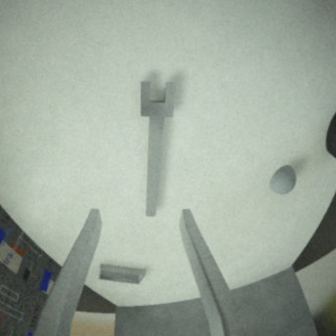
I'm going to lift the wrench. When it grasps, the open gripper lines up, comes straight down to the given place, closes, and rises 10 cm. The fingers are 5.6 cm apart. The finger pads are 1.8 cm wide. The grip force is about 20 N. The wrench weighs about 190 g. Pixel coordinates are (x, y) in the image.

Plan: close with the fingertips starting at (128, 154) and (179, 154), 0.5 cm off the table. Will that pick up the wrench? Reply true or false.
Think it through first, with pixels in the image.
Way in: clear.
The fingers overlap it by 0.4 cm from their tips.
Width at the pads: 1.4 cm
Once gripped, the pads press on it head-on.
Weight: about 190 g
Center of mass: (154, 155), 0.1 cm horizontally from the middle of where it's gripped
The pads can hold that.
Answer: true
